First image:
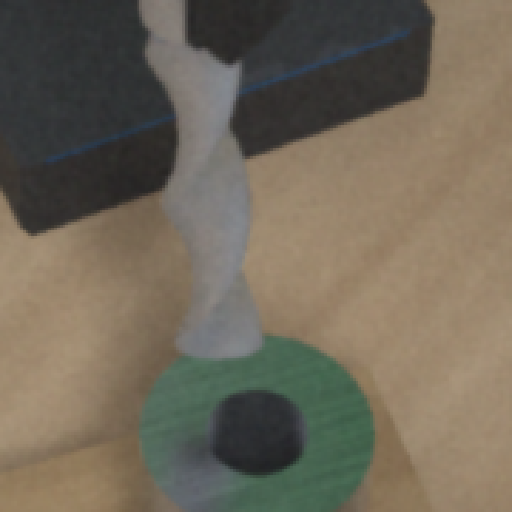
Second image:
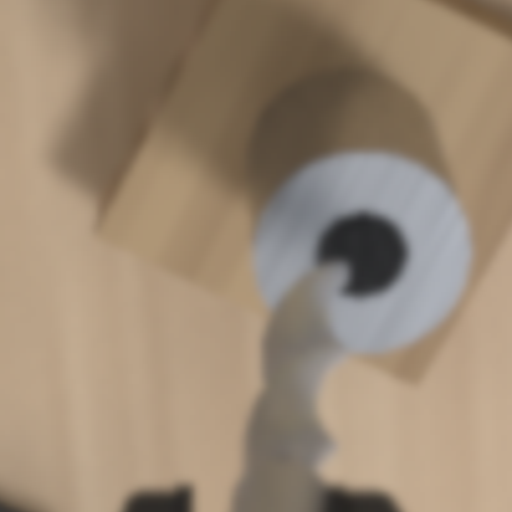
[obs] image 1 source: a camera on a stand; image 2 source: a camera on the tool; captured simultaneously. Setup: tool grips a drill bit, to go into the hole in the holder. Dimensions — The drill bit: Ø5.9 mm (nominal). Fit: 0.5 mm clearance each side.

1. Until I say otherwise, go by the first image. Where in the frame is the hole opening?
(257, 432)
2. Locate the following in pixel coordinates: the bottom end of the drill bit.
(218, 343)
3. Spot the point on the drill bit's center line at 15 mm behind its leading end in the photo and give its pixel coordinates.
(206, 202)
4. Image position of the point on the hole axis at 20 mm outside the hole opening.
(267, 267)
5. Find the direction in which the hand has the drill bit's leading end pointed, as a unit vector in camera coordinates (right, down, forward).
[0.09, 0.58, 0.81]
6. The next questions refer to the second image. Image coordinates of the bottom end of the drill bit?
(314, 289)
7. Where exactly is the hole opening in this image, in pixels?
(362, 255)
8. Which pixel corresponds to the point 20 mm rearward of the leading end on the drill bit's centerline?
(296, 405)
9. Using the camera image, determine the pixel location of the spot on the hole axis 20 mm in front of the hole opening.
(382, 362)
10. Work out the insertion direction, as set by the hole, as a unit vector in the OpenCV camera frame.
[0.01, -0.14, 0.99]
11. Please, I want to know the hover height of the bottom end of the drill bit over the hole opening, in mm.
6.9 mm
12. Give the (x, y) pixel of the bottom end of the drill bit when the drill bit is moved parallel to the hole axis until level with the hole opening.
(309, 254)
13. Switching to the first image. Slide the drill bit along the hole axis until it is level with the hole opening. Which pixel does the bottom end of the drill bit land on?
(216, 398)
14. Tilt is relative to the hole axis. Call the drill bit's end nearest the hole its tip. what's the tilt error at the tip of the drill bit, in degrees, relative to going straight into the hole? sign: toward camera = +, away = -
+4°
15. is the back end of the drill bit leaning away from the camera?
yes
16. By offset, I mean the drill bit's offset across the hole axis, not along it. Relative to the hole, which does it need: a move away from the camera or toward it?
toward
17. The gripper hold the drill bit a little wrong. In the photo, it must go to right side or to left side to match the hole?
Right side
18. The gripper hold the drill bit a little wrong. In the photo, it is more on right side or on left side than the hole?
Left side
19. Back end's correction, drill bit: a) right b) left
a
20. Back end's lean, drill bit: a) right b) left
b
